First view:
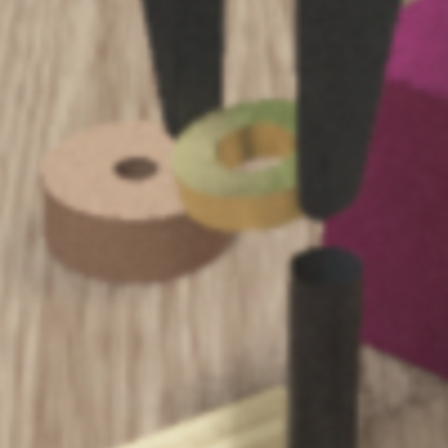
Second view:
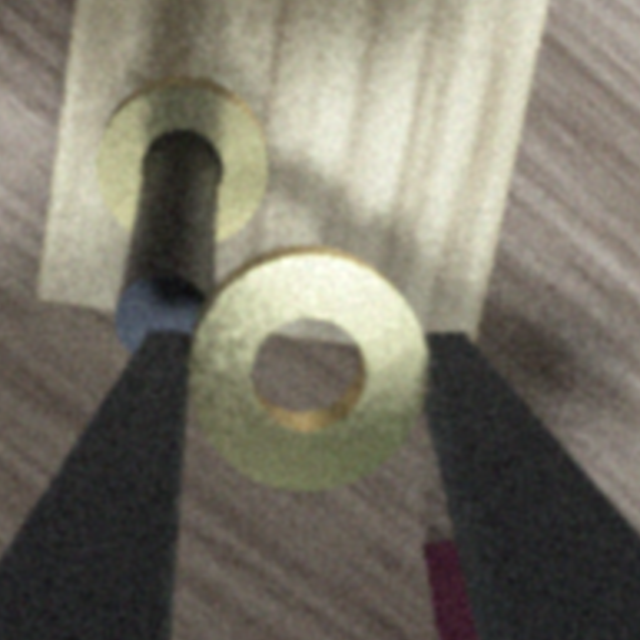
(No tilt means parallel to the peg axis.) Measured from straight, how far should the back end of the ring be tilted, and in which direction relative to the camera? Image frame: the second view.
10°, away from the camera
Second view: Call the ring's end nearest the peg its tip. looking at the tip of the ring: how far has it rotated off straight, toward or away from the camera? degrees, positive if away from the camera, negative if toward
+10°
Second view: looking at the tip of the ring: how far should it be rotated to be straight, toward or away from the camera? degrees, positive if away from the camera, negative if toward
-10°
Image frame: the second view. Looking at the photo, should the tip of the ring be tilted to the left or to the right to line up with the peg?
To the right.
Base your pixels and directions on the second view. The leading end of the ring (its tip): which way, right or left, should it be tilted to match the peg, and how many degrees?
Right, 3°
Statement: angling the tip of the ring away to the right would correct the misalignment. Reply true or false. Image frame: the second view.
true
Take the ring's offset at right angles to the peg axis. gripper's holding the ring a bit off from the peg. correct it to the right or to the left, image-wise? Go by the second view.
to the left
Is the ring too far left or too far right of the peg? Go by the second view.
right
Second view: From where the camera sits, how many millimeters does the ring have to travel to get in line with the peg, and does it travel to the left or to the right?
13.2 mm, to the left
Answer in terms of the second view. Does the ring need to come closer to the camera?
Yes.
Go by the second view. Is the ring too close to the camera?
No.
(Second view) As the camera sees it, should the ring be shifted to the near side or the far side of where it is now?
the near side
